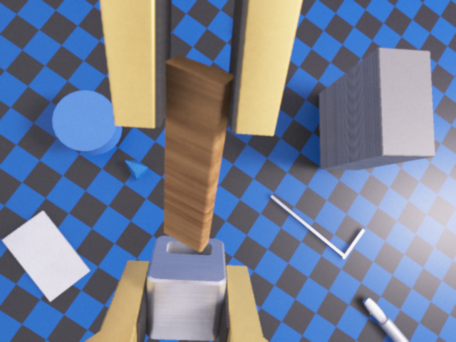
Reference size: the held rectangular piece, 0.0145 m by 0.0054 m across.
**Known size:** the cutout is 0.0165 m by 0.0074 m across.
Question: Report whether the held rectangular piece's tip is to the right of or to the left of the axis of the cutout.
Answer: left
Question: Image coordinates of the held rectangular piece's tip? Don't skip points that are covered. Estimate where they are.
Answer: (185, 236)
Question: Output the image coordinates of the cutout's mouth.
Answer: (189, 248)
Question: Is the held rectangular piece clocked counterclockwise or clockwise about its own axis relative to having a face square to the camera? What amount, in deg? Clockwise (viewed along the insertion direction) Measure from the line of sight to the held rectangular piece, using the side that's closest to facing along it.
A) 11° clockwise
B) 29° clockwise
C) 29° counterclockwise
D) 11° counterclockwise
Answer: B
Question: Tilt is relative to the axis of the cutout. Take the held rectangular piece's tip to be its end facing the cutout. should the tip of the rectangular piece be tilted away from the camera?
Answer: no
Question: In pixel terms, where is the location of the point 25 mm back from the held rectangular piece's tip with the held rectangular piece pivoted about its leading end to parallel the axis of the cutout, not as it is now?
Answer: (191, 165)
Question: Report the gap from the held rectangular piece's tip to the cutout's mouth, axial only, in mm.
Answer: 12.2
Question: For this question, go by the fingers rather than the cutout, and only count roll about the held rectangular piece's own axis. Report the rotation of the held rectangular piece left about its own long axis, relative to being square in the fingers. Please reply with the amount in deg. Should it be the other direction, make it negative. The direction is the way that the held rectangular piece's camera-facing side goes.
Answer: 30
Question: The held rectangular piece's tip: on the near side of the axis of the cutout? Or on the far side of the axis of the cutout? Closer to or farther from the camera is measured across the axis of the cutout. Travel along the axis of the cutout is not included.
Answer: near side
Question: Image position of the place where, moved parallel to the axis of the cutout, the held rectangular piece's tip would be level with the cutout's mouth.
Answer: (183, 267)
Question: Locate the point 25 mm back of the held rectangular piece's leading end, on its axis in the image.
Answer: (190, 181)
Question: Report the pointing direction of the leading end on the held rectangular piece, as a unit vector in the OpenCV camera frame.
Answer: [-0.13, 0.73, 0.67]
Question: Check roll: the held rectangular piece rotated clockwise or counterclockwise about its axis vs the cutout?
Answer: clockwise
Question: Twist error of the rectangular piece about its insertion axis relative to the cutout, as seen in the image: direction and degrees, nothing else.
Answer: clockwise 29°
